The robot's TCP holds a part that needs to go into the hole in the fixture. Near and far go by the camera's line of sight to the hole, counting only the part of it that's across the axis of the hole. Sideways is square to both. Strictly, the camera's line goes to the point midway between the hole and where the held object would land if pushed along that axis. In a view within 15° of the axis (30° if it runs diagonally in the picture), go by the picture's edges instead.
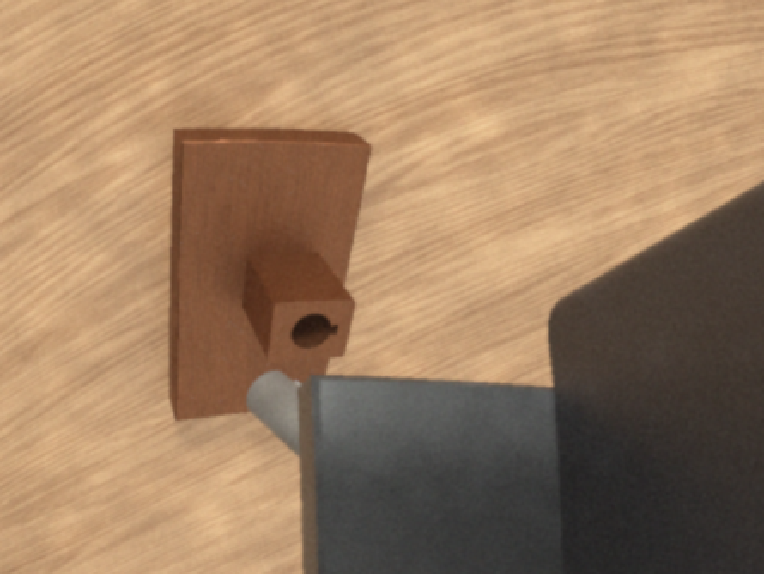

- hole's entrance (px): [311, 331]
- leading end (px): [268, 394]
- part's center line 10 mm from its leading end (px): [287, 410]
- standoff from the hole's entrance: 43.3 mm
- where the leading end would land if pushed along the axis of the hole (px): [232, 314]
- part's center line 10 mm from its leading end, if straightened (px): [278, 416]
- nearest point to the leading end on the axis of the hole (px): [356, 409]
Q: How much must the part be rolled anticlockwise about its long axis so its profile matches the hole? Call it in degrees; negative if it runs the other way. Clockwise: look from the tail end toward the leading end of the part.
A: -1
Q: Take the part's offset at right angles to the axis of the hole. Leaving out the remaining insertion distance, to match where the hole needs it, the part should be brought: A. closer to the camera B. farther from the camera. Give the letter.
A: B
